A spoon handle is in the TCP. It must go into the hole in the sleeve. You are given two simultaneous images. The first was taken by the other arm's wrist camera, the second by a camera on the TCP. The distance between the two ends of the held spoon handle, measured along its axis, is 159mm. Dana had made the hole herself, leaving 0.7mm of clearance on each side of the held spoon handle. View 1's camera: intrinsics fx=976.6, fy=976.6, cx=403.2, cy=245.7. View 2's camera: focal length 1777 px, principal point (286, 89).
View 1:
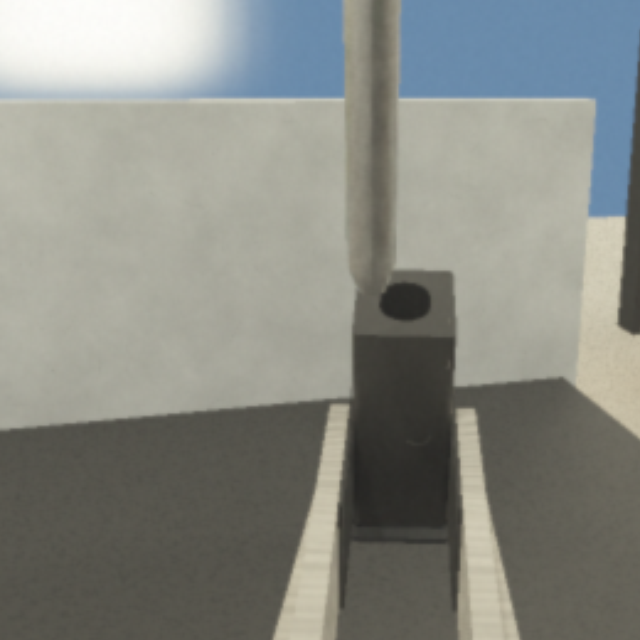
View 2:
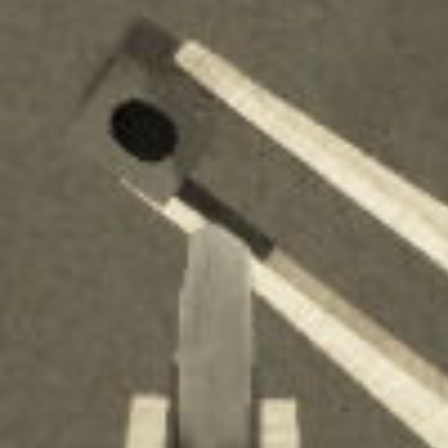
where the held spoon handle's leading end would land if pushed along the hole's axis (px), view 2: (220, 223)
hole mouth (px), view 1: (405, 301)

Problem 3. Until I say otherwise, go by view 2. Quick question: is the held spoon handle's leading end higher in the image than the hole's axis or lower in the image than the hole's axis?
lower

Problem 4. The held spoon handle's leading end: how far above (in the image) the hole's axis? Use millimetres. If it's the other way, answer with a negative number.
-13.0
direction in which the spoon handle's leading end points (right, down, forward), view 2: [-0.03, -0.15, 0.99]
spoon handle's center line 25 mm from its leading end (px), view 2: (217, 294)
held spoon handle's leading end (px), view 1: (371, 284)
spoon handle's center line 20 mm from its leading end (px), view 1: (371, 134)
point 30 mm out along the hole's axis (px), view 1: (409, 106)
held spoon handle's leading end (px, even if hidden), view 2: (219, 245)
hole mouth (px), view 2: (143, 131)
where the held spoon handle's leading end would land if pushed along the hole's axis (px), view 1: (371, 369)

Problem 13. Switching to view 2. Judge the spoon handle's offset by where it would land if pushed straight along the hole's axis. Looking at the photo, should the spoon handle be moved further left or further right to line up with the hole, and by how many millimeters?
Further left, 10.5 mm

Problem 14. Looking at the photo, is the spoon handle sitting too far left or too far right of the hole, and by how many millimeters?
Too far right, 10.5 mm

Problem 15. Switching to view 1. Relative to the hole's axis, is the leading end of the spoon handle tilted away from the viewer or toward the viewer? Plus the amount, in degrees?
0 deg

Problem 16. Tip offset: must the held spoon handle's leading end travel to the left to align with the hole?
no

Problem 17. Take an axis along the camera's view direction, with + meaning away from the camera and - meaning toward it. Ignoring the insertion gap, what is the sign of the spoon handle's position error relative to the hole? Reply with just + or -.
-

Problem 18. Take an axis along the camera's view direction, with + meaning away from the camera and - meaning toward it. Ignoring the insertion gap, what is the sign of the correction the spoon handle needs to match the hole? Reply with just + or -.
+
